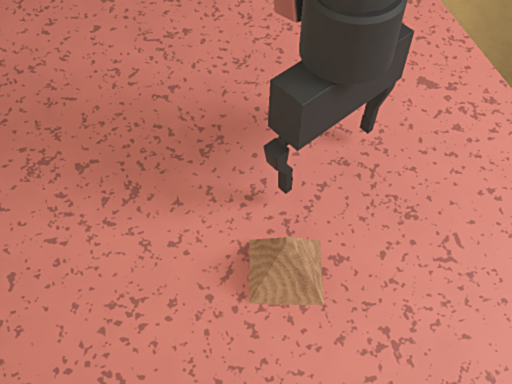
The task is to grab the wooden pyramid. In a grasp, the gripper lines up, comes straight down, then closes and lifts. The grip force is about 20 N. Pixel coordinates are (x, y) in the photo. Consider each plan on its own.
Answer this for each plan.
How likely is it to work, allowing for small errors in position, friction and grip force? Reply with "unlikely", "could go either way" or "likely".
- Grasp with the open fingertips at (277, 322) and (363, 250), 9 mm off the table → unlikely
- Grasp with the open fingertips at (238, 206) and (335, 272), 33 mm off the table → unlikely
